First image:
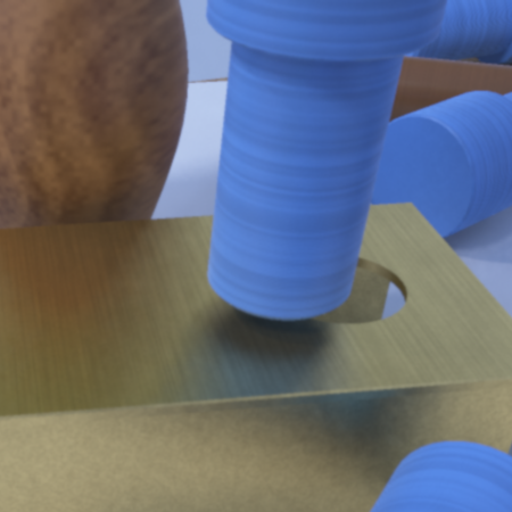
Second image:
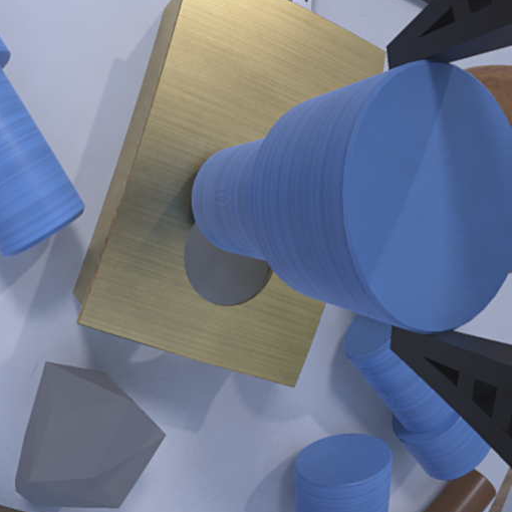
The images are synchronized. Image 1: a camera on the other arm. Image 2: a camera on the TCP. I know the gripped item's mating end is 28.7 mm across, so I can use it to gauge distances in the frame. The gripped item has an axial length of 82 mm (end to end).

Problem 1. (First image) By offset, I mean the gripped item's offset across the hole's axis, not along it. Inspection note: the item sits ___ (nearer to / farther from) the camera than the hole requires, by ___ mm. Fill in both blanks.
Nearer to, 10 mm
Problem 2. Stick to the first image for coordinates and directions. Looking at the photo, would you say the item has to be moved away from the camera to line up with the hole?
Yes
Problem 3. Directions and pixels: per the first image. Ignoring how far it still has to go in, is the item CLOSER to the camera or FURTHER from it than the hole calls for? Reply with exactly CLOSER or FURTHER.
CLOSER
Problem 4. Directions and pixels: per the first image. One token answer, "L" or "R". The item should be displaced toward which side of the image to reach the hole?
R
